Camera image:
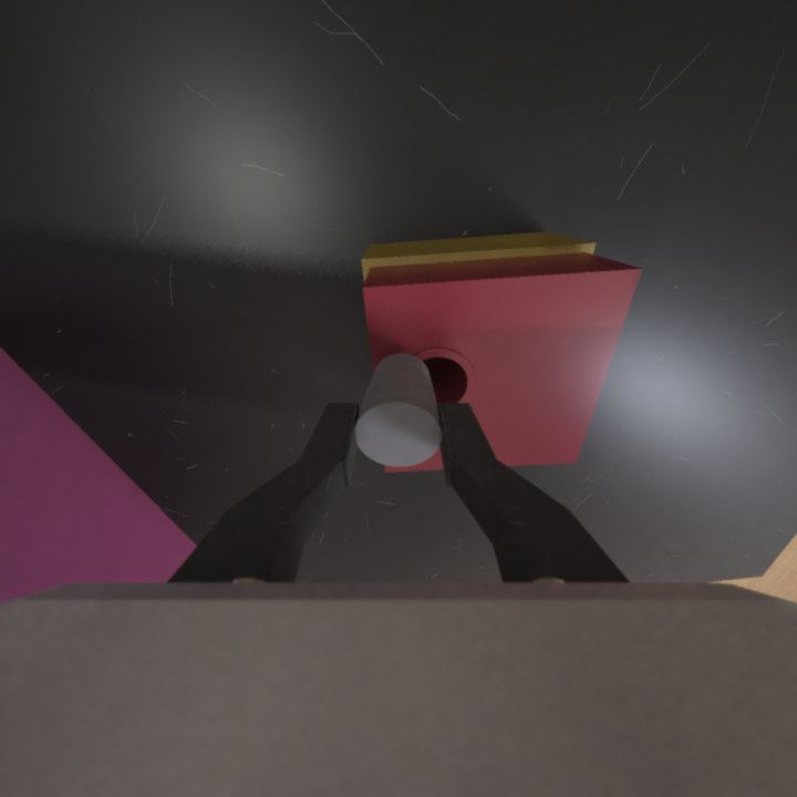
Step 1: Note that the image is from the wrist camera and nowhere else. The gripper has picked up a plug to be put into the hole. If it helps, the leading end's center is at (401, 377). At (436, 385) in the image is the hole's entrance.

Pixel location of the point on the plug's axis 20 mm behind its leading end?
(399, 408)

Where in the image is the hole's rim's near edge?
(433, 357)

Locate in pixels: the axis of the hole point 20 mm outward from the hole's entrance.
(442, 413)

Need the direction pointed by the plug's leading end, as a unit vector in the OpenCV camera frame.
[0.04, -0.58, 0.81]

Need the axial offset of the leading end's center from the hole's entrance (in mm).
2.7 mm

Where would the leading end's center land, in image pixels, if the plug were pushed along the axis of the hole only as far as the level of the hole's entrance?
(401, 374)

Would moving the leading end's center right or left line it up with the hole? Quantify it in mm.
Right, 13.3 mm

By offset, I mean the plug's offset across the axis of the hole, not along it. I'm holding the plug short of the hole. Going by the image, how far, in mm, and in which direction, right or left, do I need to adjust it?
13.3 mm, right

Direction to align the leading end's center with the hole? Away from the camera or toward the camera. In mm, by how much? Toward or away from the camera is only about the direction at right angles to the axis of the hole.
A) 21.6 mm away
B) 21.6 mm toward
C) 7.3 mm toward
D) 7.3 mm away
D

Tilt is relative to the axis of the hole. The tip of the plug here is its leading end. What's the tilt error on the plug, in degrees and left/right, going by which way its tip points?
3° right

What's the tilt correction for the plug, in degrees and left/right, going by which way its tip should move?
3° left

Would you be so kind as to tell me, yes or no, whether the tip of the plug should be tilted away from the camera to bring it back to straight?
Yes

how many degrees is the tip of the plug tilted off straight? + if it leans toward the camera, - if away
+2°

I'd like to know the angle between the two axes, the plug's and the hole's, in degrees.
4°
